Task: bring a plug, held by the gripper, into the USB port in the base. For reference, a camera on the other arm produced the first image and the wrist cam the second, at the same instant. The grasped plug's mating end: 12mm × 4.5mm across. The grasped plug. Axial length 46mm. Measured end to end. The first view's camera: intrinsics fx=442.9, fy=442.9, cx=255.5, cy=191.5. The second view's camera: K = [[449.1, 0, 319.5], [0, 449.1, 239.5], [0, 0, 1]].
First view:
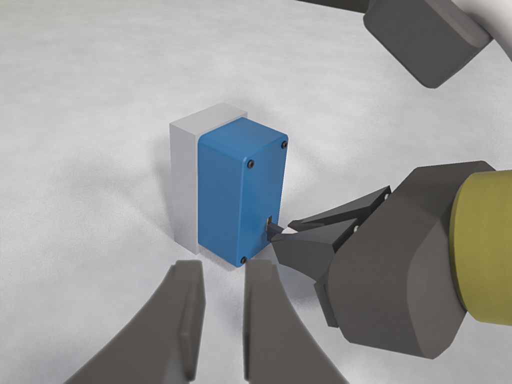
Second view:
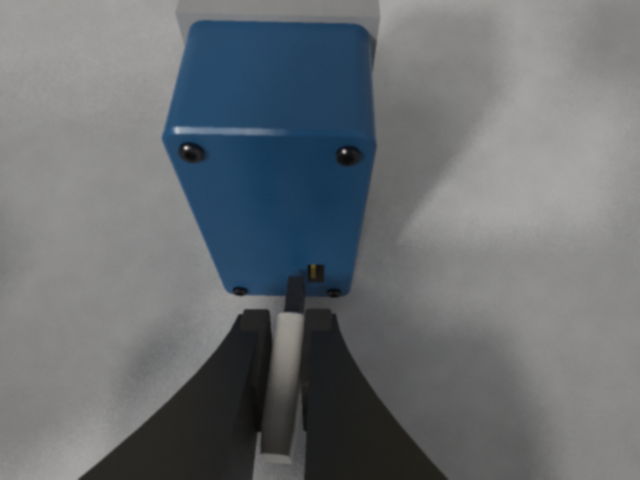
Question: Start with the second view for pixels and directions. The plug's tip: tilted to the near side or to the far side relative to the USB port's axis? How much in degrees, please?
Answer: Far side, 3.5°
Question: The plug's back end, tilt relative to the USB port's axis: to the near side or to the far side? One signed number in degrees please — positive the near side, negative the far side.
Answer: 3.5
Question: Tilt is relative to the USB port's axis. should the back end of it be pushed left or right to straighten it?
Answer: right
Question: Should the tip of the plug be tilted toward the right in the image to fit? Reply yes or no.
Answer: no
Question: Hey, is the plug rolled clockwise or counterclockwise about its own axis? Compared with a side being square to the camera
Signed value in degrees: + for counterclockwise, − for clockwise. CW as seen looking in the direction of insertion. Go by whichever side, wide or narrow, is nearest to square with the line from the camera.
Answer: 6.1
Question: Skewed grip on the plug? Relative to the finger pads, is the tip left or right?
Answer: Right
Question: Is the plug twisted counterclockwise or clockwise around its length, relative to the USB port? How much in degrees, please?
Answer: Counterclockwise, 1.5°
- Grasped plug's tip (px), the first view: (269, 231)
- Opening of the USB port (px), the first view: (269, 224)
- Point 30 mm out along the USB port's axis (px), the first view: (309, 246)
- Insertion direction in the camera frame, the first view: [-0.78, -0.39, 0.48]
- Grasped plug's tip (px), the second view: (297, 285)
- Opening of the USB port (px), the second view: (316, 273)
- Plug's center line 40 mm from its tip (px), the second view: (280, 430)
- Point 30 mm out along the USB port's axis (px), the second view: (313, 375)
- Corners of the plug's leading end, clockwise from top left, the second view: (288, 275), (304, 276), (305, 295), (291, 294)
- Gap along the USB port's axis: 4 mm
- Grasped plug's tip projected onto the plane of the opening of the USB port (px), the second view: (297, 273)
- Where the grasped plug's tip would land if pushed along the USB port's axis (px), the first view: (263, 228)
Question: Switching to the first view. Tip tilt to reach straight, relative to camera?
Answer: 5.2° toward the camera.
